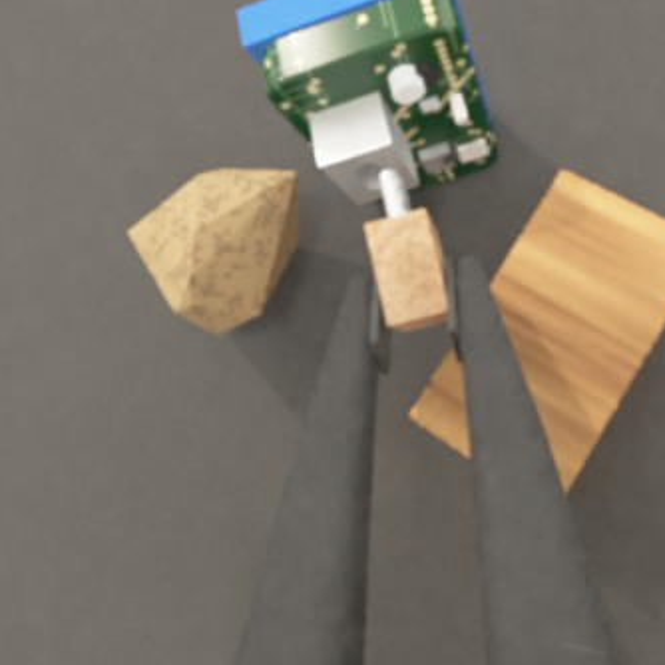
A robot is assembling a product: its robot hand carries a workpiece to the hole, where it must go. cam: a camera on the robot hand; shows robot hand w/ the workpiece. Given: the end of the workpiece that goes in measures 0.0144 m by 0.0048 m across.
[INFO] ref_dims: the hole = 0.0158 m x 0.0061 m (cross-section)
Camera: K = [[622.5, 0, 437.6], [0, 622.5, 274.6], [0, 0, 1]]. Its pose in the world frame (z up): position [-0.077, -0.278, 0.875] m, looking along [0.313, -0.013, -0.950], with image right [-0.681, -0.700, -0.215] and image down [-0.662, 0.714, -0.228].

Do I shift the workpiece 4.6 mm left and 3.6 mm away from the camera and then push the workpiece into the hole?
Not yet. Swing the workpiece's back end 7 degrees toward the camera, pivoting on its leading end. Turn it 5 degrees counterclockwise, as seen from its back end. Then make that move, and slide it straight in.

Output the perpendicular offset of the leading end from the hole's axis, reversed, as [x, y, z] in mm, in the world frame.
[2.7, 4.5, -2.5]

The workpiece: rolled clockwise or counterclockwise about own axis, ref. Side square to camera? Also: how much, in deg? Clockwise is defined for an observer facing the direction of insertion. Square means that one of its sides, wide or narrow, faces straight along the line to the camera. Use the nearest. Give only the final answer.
6 degrees counterclockwise

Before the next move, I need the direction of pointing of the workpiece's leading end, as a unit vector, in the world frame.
[0.84, -0.52, 0.11]

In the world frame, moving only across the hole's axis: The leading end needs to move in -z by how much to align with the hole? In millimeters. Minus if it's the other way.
2.5

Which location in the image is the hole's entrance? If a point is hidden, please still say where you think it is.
(372, 176)

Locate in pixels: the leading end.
(391, 179)

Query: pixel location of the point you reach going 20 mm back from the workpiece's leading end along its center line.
(409, 254)

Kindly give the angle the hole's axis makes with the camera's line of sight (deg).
64

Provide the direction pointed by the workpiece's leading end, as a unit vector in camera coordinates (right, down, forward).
[-0.23, -0.96, 0.16]

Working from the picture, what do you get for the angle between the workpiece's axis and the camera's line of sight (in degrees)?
71

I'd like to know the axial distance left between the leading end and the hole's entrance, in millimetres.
3.5

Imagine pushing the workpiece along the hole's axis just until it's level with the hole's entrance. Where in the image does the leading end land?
(388, 167)

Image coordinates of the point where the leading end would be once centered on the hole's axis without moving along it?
(375, 188)
